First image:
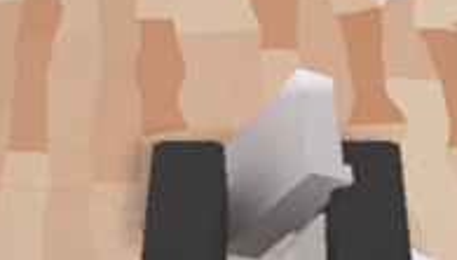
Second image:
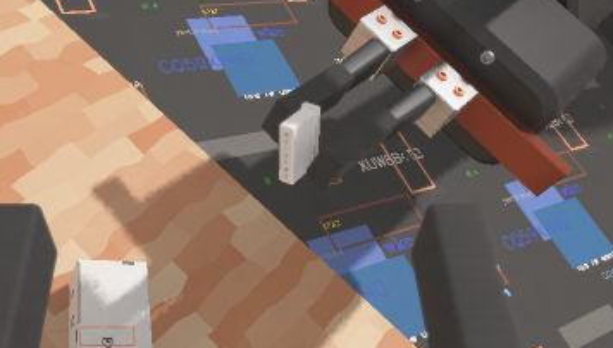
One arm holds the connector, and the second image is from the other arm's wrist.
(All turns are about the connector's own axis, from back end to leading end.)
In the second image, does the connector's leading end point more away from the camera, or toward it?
Toward
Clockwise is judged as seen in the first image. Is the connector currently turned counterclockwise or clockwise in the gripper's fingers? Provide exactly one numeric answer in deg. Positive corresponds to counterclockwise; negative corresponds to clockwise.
-30
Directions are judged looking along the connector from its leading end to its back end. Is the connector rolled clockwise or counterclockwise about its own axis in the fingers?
Counterclockwise
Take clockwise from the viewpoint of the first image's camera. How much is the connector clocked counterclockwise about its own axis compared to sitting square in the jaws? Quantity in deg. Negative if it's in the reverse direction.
-30
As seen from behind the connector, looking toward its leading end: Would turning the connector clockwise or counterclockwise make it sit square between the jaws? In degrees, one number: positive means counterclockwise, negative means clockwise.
30
